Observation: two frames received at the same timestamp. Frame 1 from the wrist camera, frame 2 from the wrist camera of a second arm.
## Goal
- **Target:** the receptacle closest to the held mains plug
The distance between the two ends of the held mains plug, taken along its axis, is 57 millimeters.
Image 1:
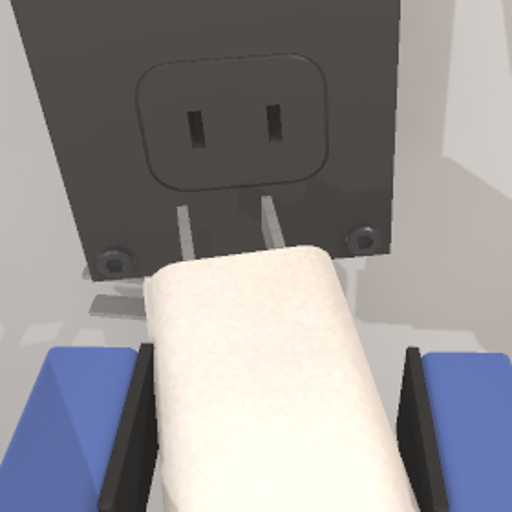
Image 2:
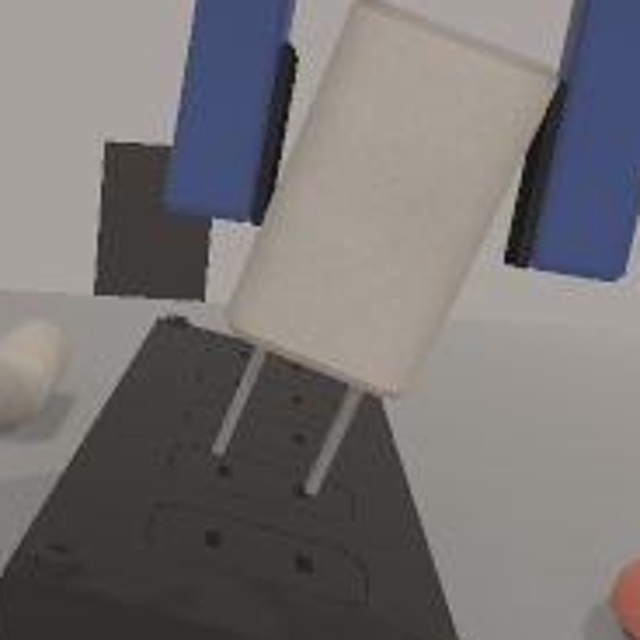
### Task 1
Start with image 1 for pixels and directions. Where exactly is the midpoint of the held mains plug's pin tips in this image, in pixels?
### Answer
[224, 215]
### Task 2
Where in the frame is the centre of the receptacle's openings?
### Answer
[235, 126]
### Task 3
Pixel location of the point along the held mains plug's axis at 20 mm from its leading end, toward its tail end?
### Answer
[245, 314]
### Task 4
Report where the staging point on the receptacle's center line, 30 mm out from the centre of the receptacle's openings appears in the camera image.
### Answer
[239, 246]
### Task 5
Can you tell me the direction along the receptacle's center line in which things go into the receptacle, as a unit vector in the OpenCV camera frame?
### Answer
[-0.10, -0.58, 0.81]
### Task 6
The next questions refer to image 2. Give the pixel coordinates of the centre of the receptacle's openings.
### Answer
[257, 551]
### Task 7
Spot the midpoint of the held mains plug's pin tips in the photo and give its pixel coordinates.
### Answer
[264, 468]
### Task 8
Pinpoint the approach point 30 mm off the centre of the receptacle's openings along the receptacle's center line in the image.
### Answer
[319, 341]
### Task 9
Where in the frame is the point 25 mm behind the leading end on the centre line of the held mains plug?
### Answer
[343, 290]
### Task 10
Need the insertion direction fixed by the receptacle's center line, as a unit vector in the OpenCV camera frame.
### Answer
[-0.24, 0.93, 0.27]
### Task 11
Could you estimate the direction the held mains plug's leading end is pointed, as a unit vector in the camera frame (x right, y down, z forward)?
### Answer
[-0.34, 0.87, 0.35]
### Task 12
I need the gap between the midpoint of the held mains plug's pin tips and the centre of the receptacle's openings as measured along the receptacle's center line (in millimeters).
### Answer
13.5
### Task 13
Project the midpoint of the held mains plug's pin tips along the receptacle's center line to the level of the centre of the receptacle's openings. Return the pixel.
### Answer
[237, 563]
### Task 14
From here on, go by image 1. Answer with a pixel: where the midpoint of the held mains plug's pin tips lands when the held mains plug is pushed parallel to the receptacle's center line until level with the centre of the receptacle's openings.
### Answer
[224, 166]
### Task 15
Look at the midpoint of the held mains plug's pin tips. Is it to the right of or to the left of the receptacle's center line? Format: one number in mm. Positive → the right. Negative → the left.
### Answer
-2.0
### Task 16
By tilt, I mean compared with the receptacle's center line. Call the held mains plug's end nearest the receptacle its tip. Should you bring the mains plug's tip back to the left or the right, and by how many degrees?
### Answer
The right, 7°
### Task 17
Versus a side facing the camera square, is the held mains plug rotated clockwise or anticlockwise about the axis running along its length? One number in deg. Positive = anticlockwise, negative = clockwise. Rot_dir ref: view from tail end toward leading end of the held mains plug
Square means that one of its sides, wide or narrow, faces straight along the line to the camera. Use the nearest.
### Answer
-7
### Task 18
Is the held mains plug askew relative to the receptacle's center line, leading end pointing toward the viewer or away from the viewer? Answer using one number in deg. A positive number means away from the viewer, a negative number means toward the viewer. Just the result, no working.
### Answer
-4
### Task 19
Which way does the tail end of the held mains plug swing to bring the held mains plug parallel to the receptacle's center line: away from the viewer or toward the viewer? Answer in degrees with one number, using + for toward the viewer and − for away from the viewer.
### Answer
+4
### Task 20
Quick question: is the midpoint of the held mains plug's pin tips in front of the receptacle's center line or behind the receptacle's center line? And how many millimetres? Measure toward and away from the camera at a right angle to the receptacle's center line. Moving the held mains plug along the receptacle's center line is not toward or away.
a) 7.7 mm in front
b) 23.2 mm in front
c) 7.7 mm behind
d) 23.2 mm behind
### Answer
c
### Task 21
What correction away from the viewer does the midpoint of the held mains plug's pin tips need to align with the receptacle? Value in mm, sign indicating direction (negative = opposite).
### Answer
-7.7
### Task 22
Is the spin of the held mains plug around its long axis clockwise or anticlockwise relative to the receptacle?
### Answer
Clockwise
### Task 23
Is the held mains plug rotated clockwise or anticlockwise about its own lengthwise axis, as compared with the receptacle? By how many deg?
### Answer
4° clockwise
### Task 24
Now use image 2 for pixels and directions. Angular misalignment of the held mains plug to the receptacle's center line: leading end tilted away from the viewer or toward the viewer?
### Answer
Away
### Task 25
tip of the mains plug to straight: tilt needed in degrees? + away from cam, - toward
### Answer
-4°
